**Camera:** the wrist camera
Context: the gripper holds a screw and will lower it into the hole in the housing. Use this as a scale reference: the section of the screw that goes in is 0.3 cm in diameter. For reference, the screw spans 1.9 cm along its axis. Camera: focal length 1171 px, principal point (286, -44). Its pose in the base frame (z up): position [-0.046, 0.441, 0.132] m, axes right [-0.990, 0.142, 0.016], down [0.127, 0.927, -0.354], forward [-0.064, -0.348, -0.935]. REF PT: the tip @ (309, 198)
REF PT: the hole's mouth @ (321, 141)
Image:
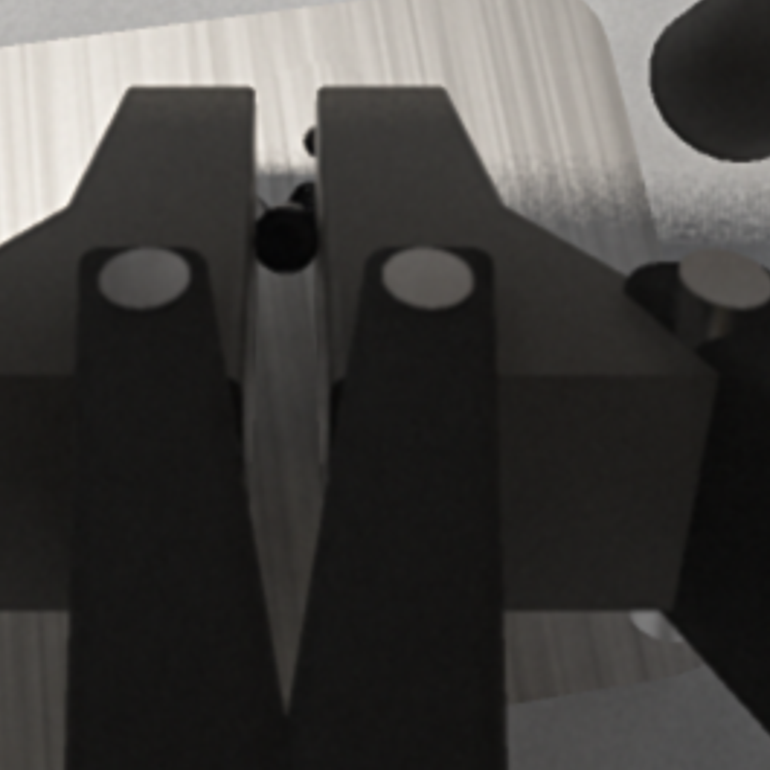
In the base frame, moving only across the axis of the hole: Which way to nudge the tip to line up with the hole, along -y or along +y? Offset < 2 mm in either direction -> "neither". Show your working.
Move right ≈ 1.8 mm, along [-0.99, 0.14, 0.00]
Move toward the bottom of the picture ≈ -8.2 mm, along [0.14, 0.99, 0.00]
y: 1.8 × 0.14 + -8.2 × 0.99 = -7.9 mm
Answer: -y

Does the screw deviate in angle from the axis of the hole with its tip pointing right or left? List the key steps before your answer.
Tip at (309, 198)
10 mm back along its center line: (298, 218)
If it were straight, that would be at (314, 177)
The difference has a component of 16.2 px left
At about 13.15 px/mm, that's 16.2 / 13.15 = 1.2 mm
Its top leans asin(1.2 / 10) = 7° that way, so its tip points right
Answer: right

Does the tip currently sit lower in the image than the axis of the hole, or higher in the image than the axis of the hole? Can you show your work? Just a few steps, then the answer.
Tip at (309, 198), hole at (321, 141)
Gap along the axis ≈ 16.3 mm
Pushed straight in, it lands at (304, 225)
Its miss has a component of 83.5 px toward the bottom of the picture
Scale that way ≈ 10.19 px/mm
Offset = 83.5 / 10.19 = 8.2 mm
Answer: lower

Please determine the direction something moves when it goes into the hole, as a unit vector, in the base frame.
[0.00, 0.00, -1.00]

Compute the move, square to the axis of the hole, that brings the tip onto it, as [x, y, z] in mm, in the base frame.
[-2.9, -7.9, 0.0]

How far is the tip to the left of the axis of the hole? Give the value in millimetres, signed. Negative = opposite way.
1.8

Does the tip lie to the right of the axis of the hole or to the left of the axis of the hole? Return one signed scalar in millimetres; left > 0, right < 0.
1.8

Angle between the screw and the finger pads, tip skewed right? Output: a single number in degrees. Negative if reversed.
6

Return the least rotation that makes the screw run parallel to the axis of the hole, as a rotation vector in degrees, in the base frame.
[16, -10, 0]

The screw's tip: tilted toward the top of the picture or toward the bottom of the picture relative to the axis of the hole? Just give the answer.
up

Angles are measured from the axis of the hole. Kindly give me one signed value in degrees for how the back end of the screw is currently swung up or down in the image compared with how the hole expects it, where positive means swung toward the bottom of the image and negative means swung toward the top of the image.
+17°
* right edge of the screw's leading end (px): (327, 198)
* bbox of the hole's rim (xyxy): [305, 125, 337, 157]
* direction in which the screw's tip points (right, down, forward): [0.11, 0.06, 0.99]
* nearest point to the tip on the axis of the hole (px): (329, 103)
